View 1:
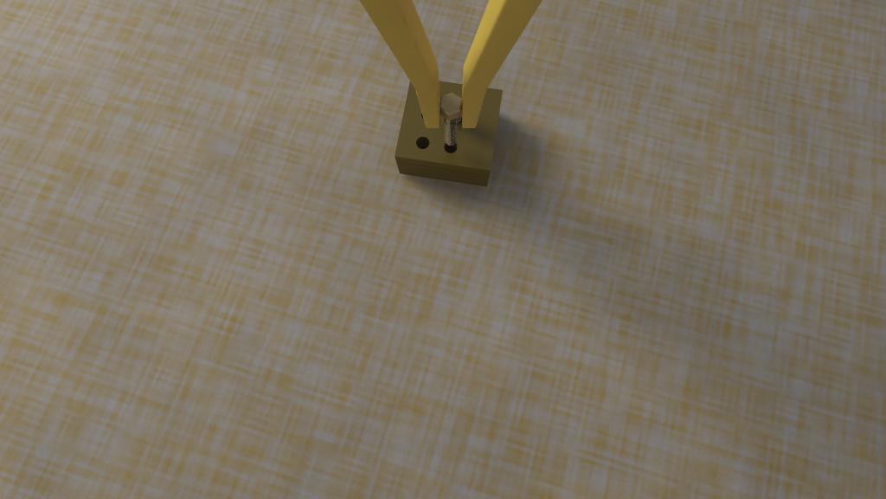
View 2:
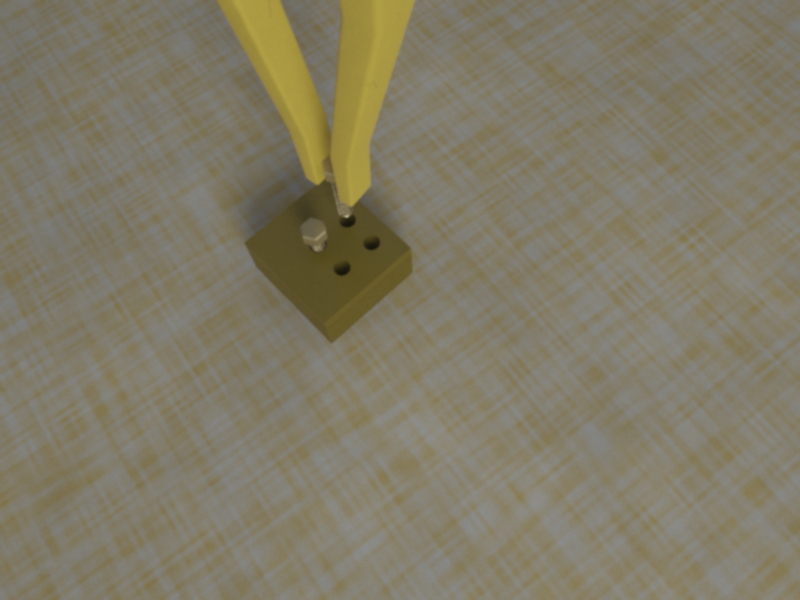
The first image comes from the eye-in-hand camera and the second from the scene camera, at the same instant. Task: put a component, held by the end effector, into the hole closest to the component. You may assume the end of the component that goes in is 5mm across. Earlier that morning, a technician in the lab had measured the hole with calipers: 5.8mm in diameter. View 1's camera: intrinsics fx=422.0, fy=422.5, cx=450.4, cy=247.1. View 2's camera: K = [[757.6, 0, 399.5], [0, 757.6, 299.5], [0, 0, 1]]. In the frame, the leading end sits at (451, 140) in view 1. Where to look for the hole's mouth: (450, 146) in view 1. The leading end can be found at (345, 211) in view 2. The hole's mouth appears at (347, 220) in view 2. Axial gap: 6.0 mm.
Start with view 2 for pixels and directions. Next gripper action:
It's lined up and straight, so push it straight in.
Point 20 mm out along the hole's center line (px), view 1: (450, 123)
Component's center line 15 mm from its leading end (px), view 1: (450, 121)
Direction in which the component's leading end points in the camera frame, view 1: [0.01, 0.22, 0.97]
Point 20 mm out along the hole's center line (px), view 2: (340, 189)
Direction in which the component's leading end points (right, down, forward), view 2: [0.04, 0.40, 0.92]
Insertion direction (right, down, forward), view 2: [0.05, 0.40, 0.92]
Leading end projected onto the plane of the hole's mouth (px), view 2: (347, 219)
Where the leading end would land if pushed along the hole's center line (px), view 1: (451, 147)
